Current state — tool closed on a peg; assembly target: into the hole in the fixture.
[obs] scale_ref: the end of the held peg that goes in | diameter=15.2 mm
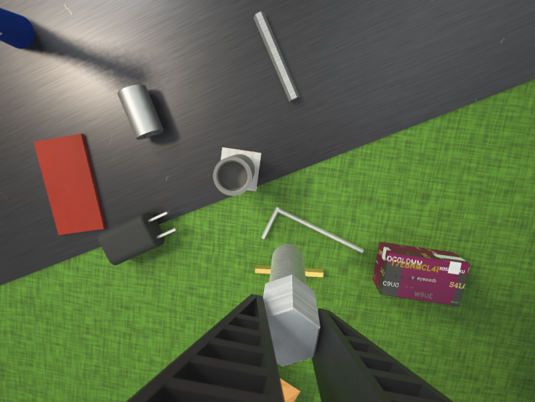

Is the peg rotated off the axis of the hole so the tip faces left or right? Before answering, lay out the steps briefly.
Tip at (287, 257)
50 mm back along its center line: (287, 314)
If it were straight, that would be at (297, 307)
The difference has a component of 9.9 px left
At about 2.92 px/mm, that's 9.9 / 2.92 = 3.4 mm
Its tail end leans asin(3.4 / 50) = 4° that way, so its tip points right
So: Right
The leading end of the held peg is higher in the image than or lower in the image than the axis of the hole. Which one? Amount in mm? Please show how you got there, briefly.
Tip at (287, 257), hole at (232, 176)
Gap along the axis ≈ 23.3 mm
Pushed straight in, it lands at (285, 242)
Its miss has a component of 66.4 px toward the bottom of the picture
Scale that way ≈ 1.78 px/mm
Offset = 66.4 / 1.78 = 37.3 mm
So: Lower, 37.3 mm
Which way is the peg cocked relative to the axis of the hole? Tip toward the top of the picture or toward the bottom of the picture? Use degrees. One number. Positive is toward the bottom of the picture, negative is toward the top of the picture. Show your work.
Tip at (287, 257)
50 mm back along its center line: (287, 314)
If it were straight, that would be at (297, 307)
The difference has a component of 6.7 px toward the bottom of the picture
At about 2.69 px/mm, that's 6.7 / 2.69 = 2.5 mm
Its tail end leans asin(2.5 / 50) = 3° that way, so its tip points toward the top of the picture
So: -3
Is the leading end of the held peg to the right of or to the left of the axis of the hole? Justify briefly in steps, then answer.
Tip at (287, 257), hole at (232, 176)
Gap along the axis ≈ 23.3 mm
Pushed straight in, it lands at (285, 242)
Its miss has a component of 52.1 px right
Scale that way ≈ 1.81 px/mm
Offset = 52.1 / 1.81 = 28.8 mm
So: Right
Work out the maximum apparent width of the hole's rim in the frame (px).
30 px
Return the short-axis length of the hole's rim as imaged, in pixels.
29 px
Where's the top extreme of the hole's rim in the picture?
(232, 161)
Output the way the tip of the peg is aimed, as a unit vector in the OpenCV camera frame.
[0.06, -0.24, 0.97]
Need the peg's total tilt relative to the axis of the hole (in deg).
5 degrees
